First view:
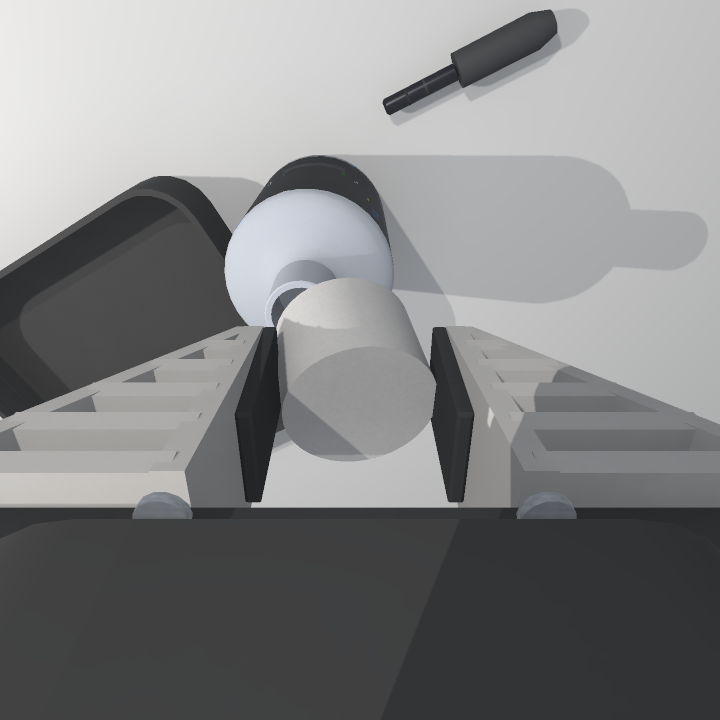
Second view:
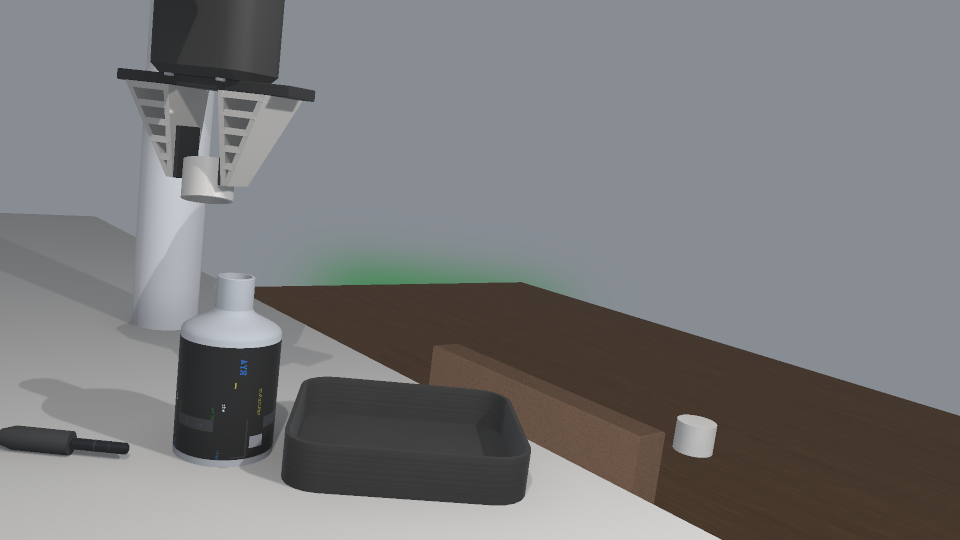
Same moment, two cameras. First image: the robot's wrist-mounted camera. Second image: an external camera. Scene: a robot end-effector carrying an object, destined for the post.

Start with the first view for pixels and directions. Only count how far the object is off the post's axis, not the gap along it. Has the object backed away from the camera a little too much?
No
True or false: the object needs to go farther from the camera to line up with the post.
True
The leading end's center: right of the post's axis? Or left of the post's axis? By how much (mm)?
10 mm right
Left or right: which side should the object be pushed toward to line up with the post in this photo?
left
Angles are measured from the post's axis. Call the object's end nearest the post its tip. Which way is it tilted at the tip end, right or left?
left
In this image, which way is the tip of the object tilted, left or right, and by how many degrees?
Left, 11 degrees
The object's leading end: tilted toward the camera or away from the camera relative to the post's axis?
toward
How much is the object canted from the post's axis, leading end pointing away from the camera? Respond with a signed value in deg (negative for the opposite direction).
-10
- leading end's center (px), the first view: x=343, y=335
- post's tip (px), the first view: x=301, y=316
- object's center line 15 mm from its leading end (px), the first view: x=355, y=385
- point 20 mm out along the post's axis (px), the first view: x=294, y=349
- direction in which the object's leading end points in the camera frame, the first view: [-0.16, -0.64, 0.75]
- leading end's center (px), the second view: x=207, y=200
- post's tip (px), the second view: x=236, y=276
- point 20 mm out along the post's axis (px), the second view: x=239, y=241
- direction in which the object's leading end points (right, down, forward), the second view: [-0.04, 1.00, -0.09]
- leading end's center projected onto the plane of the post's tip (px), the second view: x=201, y=274
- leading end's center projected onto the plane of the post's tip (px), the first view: x=345, y=267
